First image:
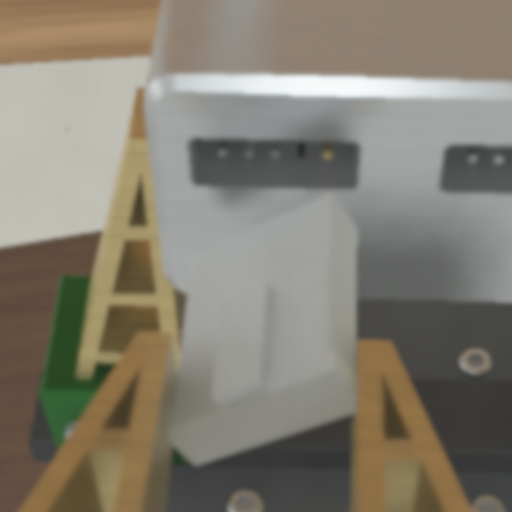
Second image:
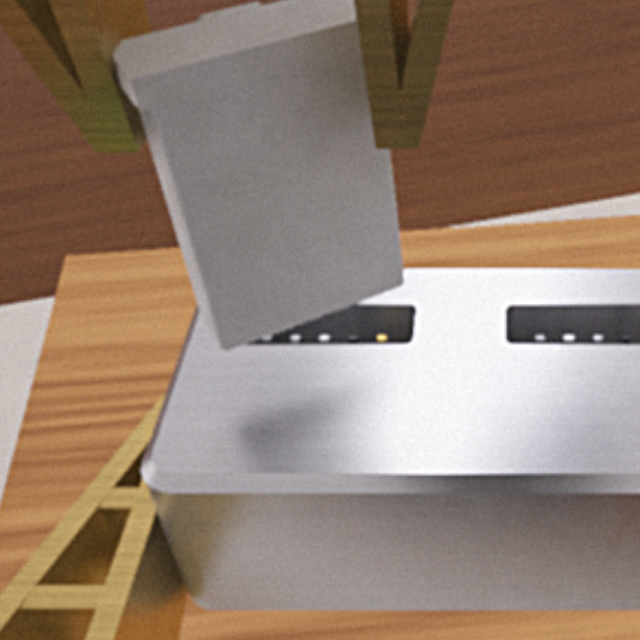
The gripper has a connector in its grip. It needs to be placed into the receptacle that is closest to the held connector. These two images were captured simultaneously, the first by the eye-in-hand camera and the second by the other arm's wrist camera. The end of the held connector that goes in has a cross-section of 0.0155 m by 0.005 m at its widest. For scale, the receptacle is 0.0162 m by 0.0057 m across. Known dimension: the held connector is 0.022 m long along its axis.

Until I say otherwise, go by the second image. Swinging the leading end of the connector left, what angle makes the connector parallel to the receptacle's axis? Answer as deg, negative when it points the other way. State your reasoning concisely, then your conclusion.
Leading end at (306, 303)
20 mm back along its center line: (254, 55)
If it were straight, that would be at (259, 55)
The difference has a component of 4.7 px left
At about 15.71 px/mm, that's 4.7 / 15.71 = 0.3 mm
Its back end leans asin(0.3 / 20) = 1° that way, so its leading end points right
So: 1

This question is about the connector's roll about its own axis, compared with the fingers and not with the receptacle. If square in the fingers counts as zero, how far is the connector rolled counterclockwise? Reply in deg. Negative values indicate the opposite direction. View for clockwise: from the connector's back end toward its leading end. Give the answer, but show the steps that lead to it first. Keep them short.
Across its leading end, its midline runs from (212, 336) to (393, 271)
Square in the fingers, that would run from (208, 304) to (403, 301)
So it's rolled about 31° counterclockwise
So: 31

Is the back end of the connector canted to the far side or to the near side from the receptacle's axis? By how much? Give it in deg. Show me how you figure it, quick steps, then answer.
If it were straight, the connector would be seen about 53° from end-on
It's seen about 53° from end-on
Its back end leans 53 - 53 = 0°
So: 0°

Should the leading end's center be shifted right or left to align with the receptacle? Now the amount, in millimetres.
Right, 1.0 mm

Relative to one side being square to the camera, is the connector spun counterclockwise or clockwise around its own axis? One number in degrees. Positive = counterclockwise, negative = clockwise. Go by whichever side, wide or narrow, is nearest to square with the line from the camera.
16

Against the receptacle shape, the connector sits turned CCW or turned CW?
CCW

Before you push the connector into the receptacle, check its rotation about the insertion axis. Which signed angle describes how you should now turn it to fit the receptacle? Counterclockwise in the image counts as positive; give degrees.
-31°

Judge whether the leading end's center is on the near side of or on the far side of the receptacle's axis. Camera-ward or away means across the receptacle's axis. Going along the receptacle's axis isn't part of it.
Near side
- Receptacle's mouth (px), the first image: (274, 164)
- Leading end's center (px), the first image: (273, 240)
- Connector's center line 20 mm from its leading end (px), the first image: (262, 404)
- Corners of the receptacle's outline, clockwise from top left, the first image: (186, 137), (361, 141), (358, 190), (190, 186)
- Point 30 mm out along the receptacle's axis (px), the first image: (261, 412)
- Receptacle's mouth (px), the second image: (321, 323)
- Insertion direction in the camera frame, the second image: [0.00, 0.68, 0.73]
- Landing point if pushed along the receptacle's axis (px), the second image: (316, 357)
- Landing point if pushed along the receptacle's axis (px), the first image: (275, 200)
